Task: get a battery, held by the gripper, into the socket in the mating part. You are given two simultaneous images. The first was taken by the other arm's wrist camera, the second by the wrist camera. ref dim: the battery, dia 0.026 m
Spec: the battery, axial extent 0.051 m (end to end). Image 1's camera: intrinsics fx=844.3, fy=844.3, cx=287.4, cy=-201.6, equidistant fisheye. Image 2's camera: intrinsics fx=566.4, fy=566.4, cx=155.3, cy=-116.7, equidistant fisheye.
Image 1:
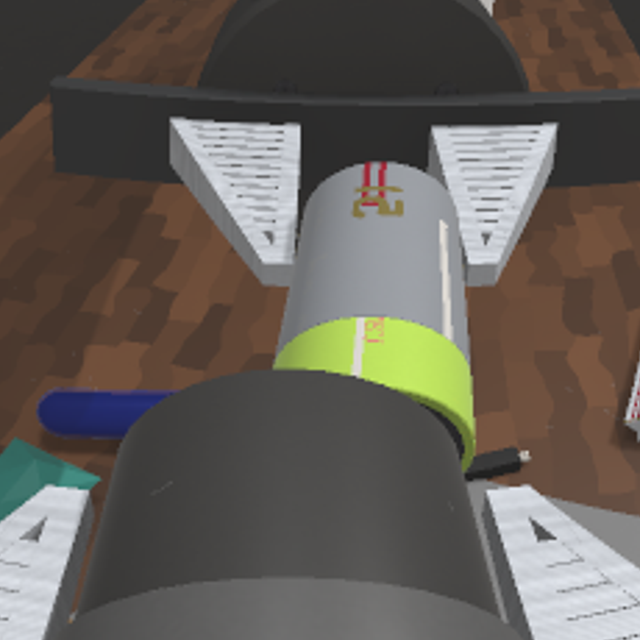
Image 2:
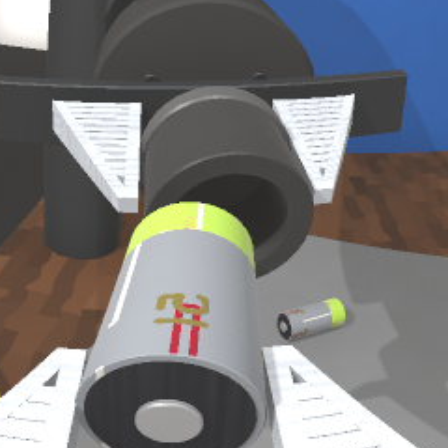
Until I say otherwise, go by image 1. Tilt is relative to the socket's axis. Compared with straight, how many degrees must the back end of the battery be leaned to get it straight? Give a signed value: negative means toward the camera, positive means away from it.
+7.4°
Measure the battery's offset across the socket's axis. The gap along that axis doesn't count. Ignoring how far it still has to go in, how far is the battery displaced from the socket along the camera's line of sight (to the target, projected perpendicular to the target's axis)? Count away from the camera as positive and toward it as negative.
+2.6 mm
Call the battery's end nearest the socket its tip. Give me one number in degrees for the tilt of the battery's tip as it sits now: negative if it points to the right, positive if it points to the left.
+7.6°
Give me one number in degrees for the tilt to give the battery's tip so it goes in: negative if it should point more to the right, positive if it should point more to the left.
-7.6°
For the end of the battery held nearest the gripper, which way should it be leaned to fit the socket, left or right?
left
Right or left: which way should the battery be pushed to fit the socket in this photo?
It should be pushed to the left.
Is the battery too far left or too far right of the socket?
right
